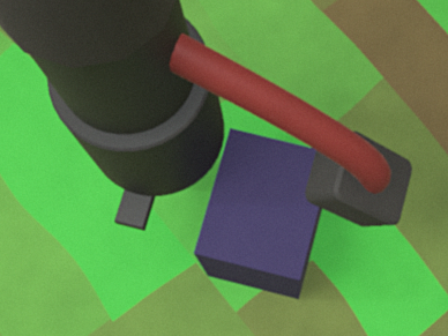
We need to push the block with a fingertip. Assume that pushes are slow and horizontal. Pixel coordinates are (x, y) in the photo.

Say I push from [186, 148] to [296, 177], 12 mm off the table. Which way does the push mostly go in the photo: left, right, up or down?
right

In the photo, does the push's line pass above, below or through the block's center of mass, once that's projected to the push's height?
Above it

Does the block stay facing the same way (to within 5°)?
No.
